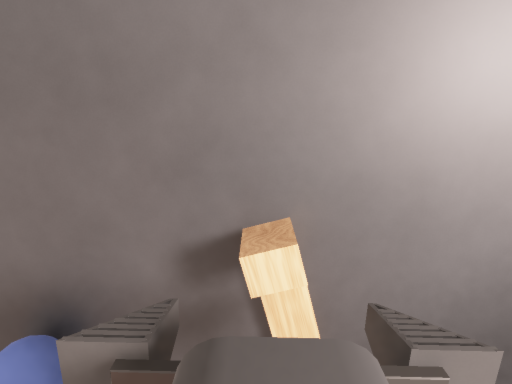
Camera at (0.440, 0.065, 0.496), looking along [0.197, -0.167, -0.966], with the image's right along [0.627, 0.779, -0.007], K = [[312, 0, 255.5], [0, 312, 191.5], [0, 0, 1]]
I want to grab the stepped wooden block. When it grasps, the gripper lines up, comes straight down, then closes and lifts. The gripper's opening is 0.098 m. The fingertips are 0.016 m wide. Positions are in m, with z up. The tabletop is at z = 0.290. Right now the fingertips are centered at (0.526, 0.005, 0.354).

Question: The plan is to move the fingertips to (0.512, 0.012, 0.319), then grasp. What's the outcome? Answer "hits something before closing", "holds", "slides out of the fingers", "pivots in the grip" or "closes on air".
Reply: holds

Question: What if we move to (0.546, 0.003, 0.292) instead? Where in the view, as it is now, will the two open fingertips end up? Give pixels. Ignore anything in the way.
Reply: (217, 278) and (350, 281)

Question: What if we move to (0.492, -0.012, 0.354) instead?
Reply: (110, 284) and (301, 289)
